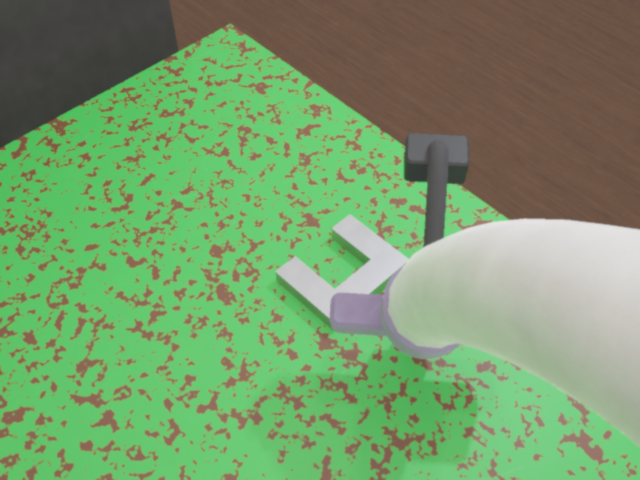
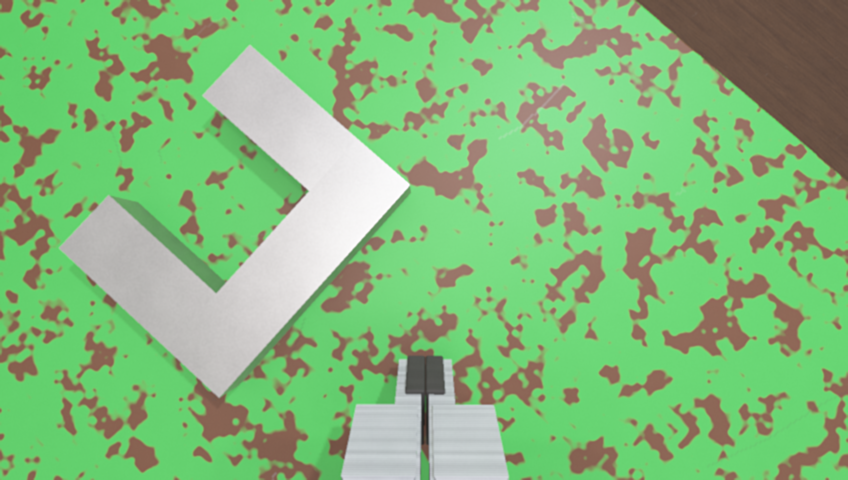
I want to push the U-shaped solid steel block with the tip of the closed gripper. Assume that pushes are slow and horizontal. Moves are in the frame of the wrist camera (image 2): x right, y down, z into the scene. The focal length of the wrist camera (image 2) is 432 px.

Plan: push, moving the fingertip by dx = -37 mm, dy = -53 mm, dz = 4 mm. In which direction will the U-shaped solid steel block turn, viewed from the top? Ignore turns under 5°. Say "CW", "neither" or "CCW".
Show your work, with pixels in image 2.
The push goes from (425, 380) to (321, 229).
In image 2, it goes mostly up.
The center of mass is at (256, 230).
The push's line passes right of the center of mass.
Pushing up, right of the center of mass, turns it counterclockwise.
Answer: CCW
